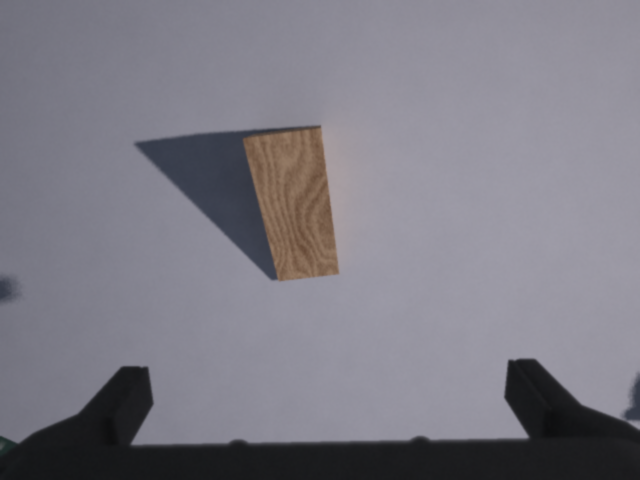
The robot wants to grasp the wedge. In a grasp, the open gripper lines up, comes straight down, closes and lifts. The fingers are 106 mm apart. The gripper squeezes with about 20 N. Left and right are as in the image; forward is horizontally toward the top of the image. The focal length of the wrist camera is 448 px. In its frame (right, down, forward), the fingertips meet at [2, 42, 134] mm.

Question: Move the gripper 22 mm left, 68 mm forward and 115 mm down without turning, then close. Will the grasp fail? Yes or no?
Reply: No
